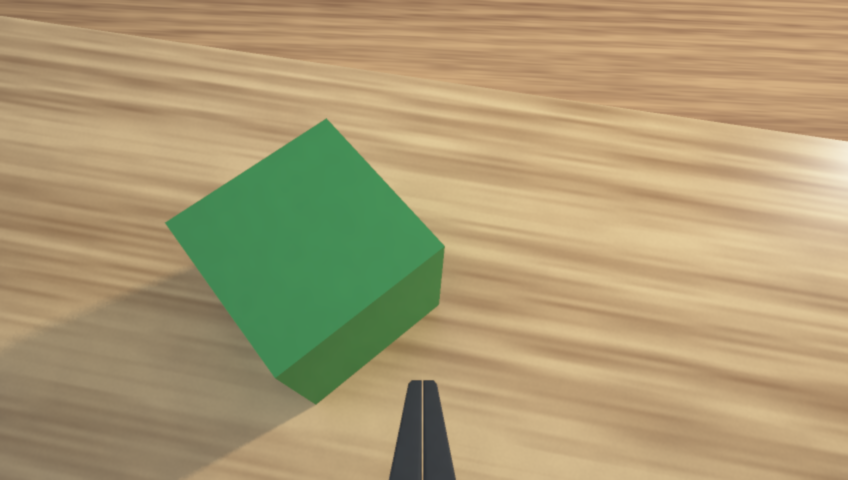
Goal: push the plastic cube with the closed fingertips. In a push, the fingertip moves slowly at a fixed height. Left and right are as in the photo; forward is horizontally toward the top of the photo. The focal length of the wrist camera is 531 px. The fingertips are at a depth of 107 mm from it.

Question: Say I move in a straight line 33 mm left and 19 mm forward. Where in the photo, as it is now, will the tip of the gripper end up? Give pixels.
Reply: (271, 296)

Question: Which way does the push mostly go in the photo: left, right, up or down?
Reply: left

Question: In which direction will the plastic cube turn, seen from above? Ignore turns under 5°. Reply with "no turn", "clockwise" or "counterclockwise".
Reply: clockwise
